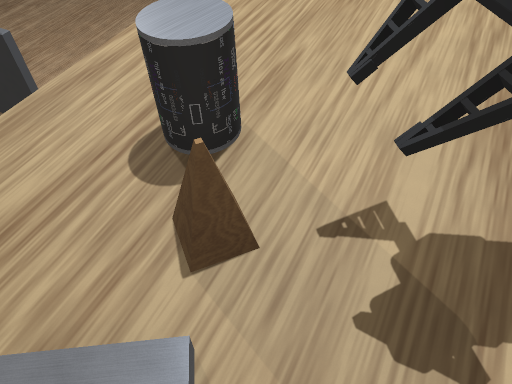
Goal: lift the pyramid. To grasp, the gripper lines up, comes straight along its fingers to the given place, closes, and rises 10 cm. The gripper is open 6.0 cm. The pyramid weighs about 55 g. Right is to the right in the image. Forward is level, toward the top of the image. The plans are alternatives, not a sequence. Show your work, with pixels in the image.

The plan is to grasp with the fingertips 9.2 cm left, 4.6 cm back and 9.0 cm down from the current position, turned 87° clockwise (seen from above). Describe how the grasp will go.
Open fingertips: (178, 277) and (266, 254)
Their height above the table: 1.6 cm
Way in: clear.
Between the pads: nothing. They close 1.6 cm short of it.
Answer: The fingers miss it, and close on air.

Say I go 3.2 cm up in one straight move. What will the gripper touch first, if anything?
Path of the gripper's tip: (373, 110) to (384, 59)
Height above the table: 10.5 cm to 13.8 cm
Nothing is in the way.
Answer: Nothing

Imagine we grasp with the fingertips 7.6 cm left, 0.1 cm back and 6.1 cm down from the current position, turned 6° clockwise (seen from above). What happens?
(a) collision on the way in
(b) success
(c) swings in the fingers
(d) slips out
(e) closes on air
Open fingertips: (241, 157) and (249, 221)
Their height above the table: 4.5 cm
Way in: clear.
Between the pads: nothing. They close 0.7 cm short of it.
Answer: e

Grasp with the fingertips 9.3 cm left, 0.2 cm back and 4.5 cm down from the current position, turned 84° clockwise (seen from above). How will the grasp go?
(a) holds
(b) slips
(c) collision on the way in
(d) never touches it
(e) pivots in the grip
Open fingertips: (173, 183) and (262, 160)
Their height above the table: 6.1 cm
Way in: clear.
The fingers overlap it by 1.5 cm from their tips.
Width at the pads: 2.1 cm
Once gripped, the pads press on it about 15° from head-on.
Weight: about 55 g
Center of mass: (210, 211)
The pads can hold that.
Answer: a

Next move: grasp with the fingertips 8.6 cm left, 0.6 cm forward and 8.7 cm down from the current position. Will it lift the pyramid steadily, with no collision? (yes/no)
Open fingertips: (228, 175) and (243, 235)
Their height above the table: 1.9 cm
Way in: clear.
The fingers overlap it by 0.8 cm from their tips.
They only catch its edge, so the first finger pushes it aside.
Answer: no
